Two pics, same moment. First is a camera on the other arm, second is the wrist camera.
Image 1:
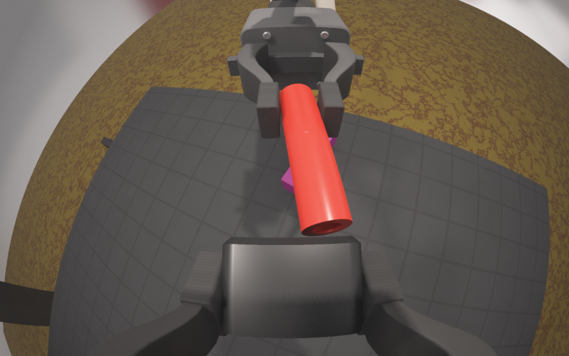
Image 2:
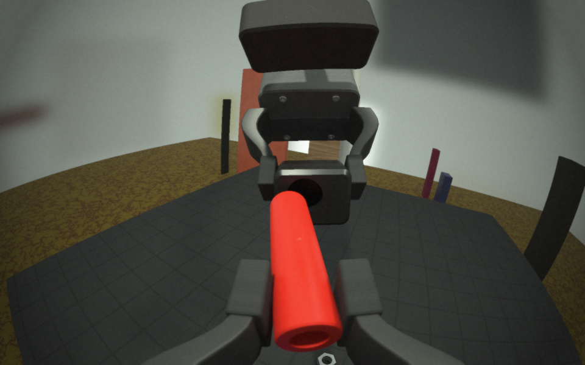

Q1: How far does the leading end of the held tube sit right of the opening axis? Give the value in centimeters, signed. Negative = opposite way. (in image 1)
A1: 0.7
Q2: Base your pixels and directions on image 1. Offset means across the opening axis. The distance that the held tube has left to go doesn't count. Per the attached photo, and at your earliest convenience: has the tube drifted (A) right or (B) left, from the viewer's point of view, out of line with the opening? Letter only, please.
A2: A
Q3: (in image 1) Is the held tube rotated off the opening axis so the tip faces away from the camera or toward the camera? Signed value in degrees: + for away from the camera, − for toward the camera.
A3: -8
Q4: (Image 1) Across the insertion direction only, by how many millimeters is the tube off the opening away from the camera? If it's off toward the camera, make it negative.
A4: +5 mm
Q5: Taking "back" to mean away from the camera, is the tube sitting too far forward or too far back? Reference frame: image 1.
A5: too far back
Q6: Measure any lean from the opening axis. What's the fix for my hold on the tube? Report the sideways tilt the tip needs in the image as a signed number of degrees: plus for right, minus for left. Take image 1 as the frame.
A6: -9°
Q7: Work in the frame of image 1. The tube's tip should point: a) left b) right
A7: a
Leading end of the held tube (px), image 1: [327, 228]
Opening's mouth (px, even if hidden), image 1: [305, 240]
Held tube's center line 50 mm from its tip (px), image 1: [302, 122]
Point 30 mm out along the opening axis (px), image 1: [302, 155]
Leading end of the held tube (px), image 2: [288, 207]
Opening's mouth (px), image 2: [304, 196]
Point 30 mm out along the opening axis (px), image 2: [304, 222]
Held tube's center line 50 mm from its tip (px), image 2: [301, 288]
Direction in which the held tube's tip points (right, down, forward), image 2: [-0.09, -0.41, 0.91]
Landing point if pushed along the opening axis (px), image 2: [289, 204]
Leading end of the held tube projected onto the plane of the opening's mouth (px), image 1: [327, 241]
